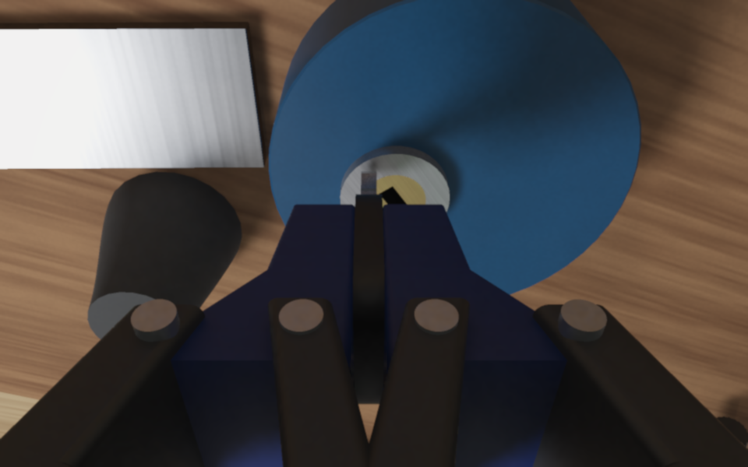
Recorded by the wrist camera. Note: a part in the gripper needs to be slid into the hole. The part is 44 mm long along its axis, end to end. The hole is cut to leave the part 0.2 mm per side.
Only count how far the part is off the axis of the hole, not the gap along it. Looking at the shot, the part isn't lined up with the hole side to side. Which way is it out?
Left
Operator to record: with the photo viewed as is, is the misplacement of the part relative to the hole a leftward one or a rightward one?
Leftward
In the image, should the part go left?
No
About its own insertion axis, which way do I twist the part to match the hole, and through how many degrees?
Counterclockwise, through 34 degrees.
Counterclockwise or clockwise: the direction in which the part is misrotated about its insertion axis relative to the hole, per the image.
clockwise
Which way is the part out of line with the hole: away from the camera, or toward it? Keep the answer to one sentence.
It is out of line toward the camera.
